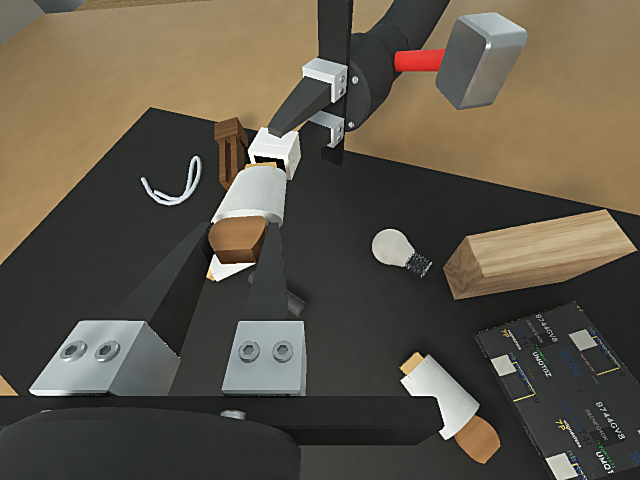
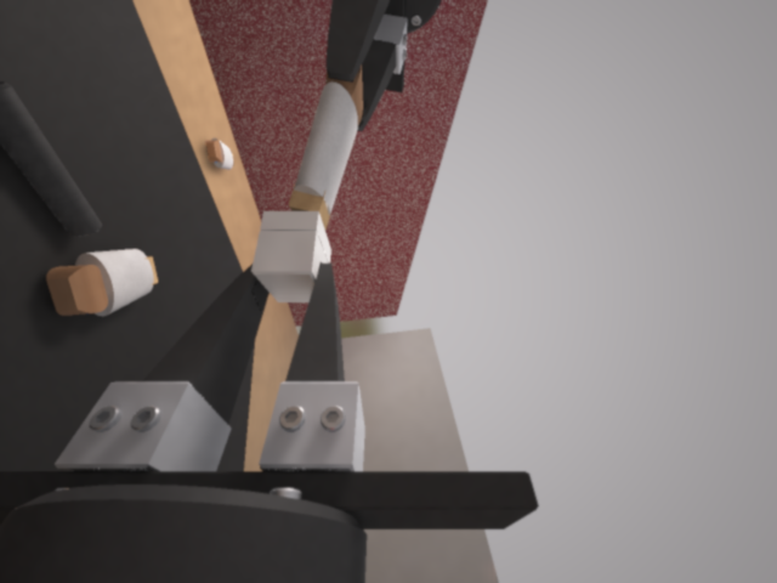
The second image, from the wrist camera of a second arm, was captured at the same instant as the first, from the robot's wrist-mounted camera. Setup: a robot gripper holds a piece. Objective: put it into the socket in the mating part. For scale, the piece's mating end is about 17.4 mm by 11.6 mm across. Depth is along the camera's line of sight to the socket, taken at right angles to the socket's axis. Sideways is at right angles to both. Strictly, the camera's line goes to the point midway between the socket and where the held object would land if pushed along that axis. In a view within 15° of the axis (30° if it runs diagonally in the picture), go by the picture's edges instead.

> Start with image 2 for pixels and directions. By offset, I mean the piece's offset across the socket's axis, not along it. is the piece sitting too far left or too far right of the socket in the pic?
too far right

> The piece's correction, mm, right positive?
-2.1 mm

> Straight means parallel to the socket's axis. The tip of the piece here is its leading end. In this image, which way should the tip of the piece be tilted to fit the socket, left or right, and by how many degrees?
Right, 8 degrees

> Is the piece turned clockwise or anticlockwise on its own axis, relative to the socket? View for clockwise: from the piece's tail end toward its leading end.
Anticlockwise

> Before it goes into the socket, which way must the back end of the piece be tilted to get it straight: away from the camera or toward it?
The back end must be tilted 17° away from the camera.

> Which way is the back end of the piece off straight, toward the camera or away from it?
Toward the camera, by 17°.

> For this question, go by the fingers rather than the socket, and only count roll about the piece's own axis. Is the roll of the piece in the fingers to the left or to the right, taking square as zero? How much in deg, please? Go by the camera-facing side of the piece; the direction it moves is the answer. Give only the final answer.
5 deg right

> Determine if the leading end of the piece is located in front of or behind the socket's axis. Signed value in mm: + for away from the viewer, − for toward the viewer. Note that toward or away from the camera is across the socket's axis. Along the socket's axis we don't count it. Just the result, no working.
0.8
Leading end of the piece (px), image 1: [263, 171]
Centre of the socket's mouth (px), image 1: [270, 165]
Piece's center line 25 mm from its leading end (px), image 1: [255, 195]
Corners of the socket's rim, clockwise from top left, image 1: [253, 154], [283, 159], [286, 176], [258, 172]
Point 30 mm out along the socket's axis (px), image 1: [252, 201]
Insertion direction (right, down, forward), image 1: [0.22, -0.82, 0.53]
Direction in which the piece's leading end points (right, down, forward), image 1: [0.00, -0.69, 0.72]
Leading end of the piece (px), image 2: [308, 219]
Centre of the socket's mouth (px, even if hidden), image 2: [300, 232]
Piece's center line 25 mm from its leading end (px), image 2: [325, 163]
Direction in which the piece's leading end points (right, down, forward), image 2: [-0.23, 0.95, -0.19]
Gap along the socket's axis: 7.3 mm
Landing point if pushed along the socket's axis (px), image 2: [306, 234]
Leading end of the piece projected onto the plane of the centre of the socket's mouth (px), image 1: [267, 163]
